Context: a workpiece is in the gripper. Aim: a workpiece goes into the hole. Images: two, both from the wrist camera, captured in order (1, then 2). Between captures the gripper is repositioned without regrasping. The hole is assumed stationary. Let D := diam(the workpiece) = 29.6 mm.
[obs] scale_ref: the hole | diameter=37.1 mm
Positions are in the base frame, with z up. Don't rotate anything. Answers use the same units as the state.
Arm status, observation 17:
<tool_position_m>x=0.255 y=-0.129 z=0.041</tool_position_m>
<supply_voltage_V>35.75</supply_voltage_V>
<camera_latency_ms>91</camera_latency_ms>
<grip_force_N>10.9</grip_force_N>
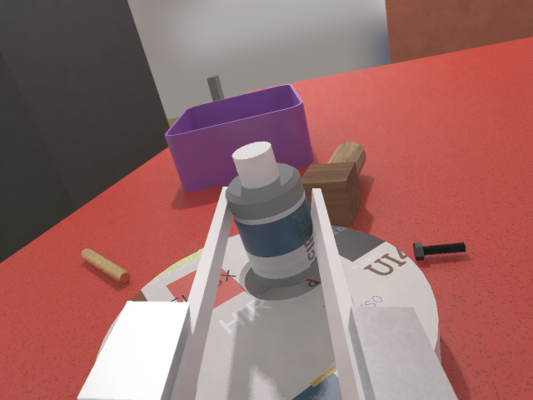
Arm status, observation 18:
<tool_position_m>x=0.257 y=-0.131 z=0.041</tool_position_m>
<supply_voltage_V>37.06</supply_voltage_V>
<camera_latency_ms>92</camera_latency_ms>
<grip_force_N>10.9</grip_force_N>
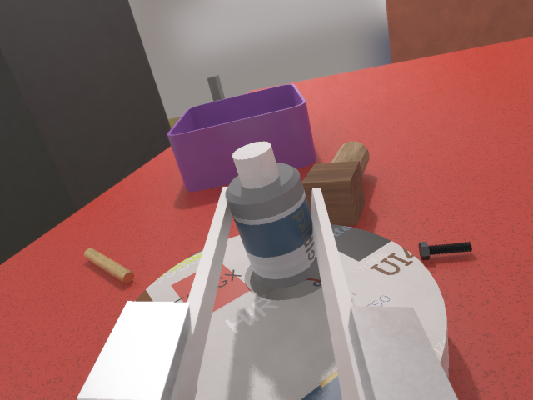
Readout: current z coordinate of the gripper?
0.041
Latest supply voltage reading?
37.06 V
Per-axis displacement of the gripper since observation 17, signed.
x=0.002 y=-0.002 z=0.000
